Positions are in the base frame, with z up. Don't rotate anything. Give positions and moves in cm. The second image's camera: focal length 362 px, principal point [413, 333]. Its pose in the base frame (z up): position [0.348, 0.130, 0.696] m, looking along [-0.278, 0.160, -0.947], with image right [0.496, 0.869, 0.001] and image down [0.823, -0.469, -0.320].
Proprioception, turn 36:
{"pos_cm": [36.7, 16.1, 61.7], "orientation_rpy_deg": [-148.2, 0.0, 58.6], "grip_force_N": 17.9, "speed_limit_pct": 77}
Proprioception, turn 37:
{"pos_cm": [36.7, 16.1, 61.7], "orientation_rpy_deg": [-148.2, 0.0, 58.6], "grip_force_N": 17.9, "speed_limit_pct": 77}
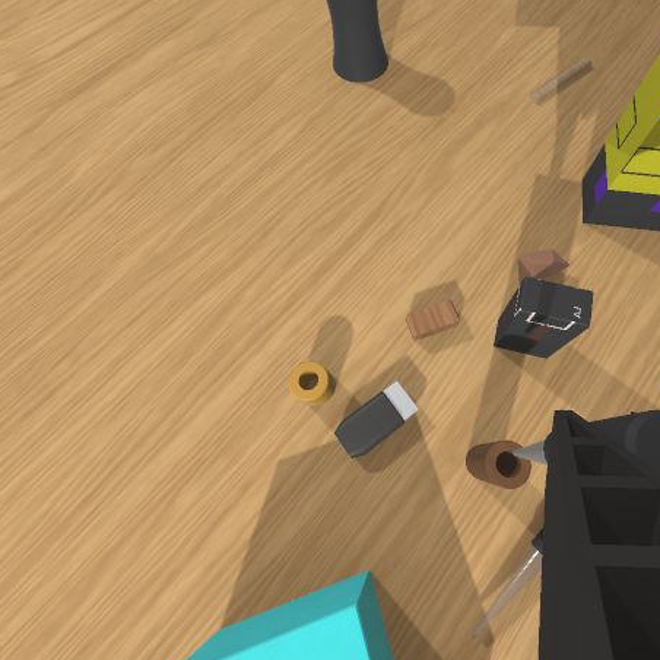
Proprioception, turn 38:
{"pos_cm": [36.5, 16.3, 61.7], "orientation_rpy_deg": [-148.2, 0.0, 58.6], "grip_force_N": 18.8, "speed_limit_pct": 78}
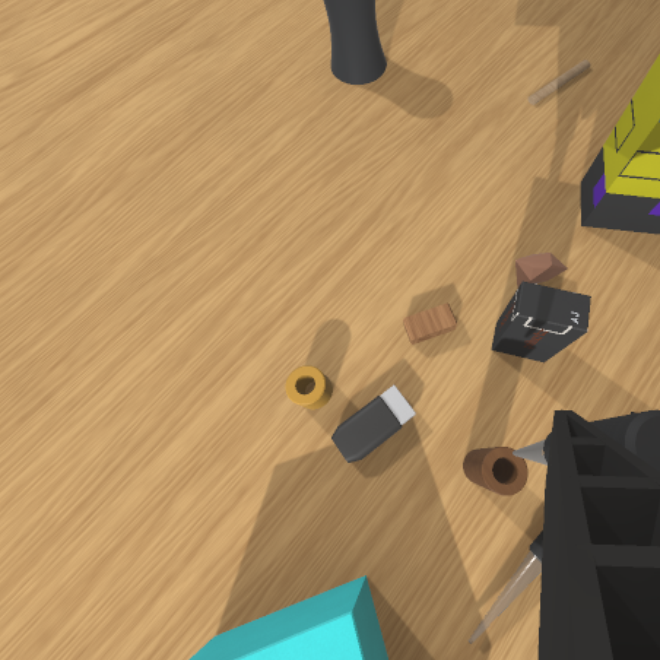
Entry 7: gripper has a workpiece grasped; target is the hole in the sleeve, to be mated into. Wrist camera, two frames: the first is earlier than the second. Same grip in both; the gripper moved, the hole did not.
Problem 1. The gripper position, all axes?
[36.5, 16.3, 61.7]

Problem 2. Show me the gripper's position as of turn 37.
[36.7, 16.1, 61.7]

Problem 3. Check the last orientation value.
[-148.2, 0.0, 58.6]

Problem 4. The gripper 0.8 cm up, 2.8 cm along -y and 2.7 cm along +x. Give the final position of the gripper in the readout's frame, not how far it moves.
[39.2, 13.5, 62.5]
